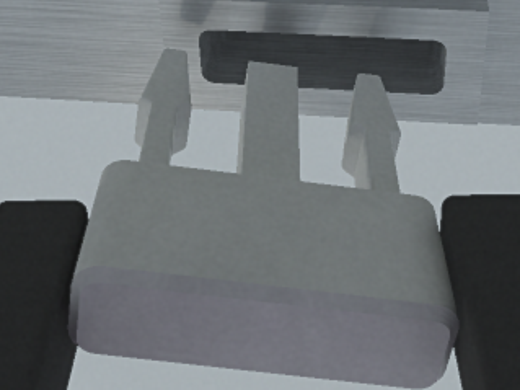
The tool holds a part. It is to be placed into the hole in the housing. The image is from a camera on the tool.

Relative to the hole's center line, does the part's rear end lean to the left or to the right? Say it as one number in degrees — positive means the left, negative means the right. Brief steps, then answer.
Leading end at (268, 86)
30 mm back along its center line: (264, 259)
If it were straight, that would be at (234, 278)
The difference has a component of 27.6 px to the right
At about 9.72 px/mm, that's 27.6 / 9.72 = 2.8 mm
Its rear end leans asin(2.8 / 30) = 5° that way, so its leading end points to the left
So: -5
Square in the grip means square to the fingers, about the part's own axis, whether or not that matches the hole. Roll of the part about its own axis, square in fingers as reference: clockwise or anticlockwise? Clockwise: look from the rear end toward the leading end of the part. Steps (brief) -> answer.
Across its leading end, its midline runs from (160, 73) to (375, 100)
Square in the fingers, that would run from (159, 88) to (377, 85)
So it's rolled about 10° clockwise
So: clockwise
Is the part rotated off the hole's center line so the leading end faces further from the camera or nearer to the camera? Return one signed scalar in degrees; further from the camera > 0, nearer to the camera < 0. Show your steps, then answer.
If it were straight, the part would be seen about 41° from end-on
It's seen about 35° from end-on
Its rear end leans 41 - 35 = 6° nearer to the camera, so its leading end points further from the camera
So: +6
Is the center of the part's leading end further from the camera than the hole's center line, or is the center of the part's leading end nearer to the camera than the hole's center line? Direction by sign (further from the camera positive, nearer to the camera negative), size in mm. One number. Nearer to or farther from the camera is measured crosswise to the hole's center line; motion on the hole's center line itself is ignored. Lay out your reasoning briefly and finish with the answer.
Leading end at (268, 86), hole at (320, 62)
Gap along the axis ≈ 5.3 mm
Pushed straight in, it lands at (273, 61)
Its miss has a component of 6.1 px further from the camera
Scale that way ≈ 5.72 px/mm
Offset = 6.1 / 5.72 = 1.1 mm
So: +1.1
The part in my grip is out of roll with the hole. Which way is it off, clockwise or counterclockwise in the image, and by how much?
Clockwise, by 10°.
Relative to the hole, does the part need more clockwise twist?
No.
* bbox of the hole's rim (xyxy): [197, 29, 447, 95]
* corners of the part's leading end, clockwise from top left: (163, 47), (381, 75), (370, 124), (157, 97)
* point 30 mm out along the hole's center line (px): (301, 240)
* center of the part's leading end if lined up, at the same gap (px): (318, 88)
